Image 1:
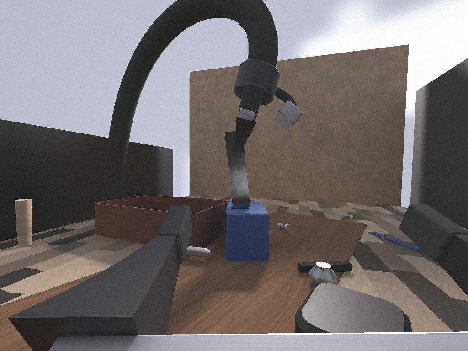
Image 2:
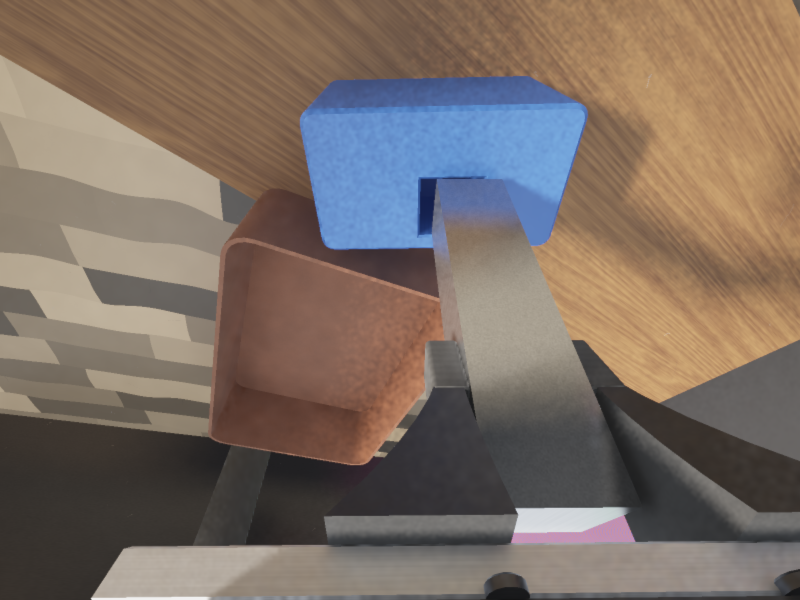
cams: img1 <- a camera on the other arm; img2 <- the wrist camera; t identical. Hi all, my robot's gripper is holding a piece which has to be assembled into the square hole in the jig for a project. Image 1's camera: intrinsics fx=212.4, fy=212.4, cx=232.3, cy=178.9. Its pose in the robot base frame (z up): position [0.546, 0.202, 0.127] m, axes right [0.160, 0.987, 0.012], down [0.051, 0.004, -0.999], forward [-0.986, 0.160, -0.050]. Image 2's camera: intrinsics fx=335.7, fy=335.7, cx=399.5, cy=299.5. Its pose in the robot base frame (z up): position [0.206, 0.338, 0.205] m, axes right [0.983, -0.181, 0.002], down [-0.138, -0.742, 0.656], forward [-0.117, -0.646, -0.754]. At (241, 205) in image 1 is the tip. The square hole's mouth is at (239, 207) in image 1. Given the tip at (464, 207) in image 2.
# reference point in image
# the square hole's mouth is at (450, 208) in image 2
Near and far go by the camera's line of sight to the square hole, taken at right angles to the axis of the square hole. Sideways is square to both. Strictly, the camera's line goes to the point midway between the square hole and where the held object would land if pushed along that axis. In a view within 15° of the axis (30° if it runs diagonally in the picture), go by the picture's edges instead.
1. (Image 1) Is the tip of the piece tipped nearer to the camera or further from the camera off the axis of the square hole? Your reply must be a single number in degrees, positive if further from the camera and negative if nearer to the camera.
0
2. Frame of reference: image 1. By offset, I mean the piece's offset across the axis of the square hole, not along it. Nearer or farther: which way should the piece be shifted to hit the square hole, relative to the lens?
Farther
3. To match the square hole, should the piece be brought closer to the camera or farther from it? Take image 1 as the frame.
Farther
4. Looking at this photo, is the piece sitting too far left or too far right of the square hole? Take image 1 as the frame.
It's sitting too far right.
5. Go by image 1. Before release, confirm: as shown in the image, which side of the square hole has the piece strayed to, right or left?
Right
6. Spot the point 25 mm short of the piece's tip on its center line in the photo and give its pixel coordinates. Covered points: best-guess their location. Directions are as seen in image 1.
(239, 190)
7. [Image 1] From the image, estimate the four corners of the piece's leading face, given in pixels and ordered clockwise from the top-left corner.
(233, 205), (249, 203), (250, 206), (232, 208)
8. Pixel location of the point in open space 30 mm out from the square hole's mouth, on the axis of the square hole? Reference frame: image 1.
(240, 188)
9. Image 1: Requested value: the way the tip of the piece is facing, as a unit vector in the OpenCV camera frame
[0.11, 0.99, 0.05]
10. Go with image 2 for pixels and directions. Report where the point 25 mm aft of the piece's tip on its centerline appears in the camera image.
(473, 244)
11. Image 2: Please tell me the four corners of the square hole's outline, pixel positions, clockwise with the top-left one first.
(420, 179), (484, 178), (476, 234), (419, 235)
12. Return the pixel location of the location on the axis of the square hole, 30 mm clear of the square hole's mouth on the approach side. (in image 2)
(459, 245)
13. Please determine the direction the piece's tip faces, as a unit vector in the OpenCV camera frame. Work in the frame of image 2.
[-0.01, -0.74, 0.67]
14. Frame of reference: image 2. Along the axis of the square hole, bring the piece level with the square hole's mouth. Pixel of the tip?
(463, 204)
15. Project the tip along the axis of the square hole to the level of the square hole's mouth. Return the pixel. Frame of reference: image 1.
(241, 207)
